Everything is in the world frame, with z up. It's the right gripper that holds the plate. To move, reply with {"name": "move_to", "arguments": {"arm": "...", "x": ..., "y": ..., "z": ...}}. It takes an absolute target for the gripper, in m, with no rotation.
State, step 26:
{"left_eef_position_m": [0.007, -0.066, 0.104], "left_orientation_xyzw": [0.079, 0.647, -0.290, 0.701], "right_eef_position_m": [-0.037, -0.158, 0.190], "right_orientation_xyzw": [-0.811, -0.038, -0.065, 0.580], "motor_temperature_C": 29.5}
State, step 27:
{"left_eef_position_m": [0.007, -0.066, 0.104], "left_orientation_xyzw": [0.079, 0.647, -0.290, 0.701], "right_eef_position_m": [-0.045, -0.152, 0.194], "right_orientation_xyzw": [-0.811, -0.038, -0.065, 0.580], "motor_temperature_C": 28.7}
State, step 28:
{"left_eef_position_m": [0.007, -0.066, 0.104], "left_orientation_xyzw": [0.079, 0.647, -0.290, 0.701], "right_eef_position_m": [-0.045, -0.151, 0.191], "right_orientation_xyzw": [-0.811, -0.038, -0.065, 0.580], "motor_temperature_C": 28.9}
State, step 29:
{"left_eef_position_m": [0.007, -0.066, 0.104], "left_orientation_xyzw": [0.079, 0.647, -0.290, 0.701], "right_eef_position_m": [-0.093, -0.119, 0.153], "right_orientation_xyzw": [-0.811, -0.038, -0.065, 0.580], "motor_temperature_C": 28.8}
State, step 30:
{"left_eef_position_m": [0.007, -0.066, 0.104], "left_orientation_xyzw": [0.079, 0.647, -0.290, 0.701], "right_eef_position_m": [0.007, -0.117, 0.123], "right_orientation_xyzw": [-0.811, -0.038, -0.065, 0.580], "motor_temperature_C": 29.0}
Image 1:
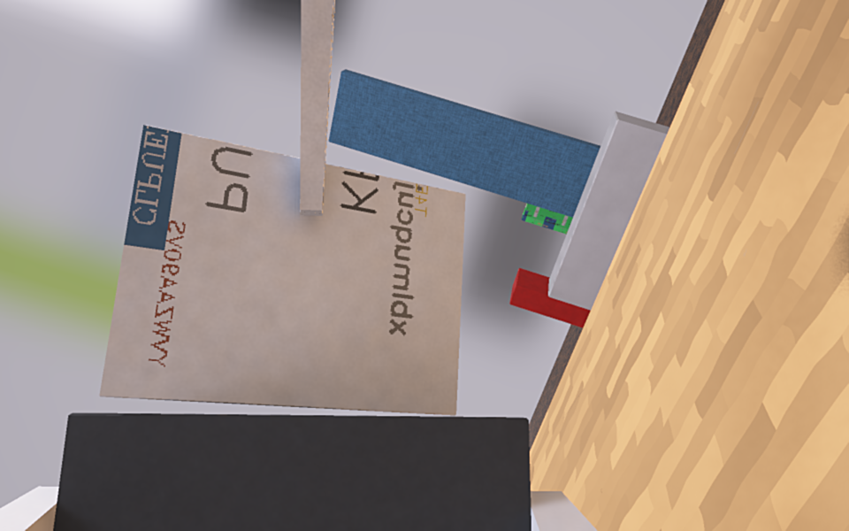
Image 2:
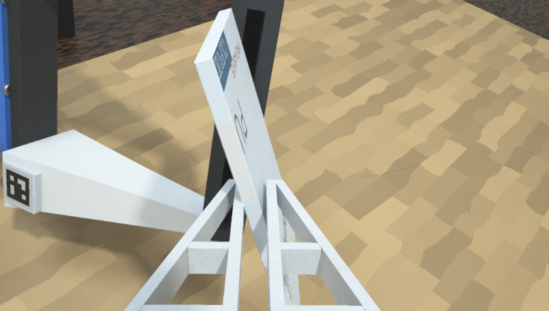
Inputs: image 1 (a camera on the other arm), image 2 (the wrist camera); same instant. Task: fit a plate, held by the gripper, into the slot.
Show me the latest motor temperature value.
29.0 C
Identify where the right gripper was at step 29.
[-0.093, -0.119, 0.153]
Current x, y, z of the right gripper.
[0.007, -0.117, 0.123]
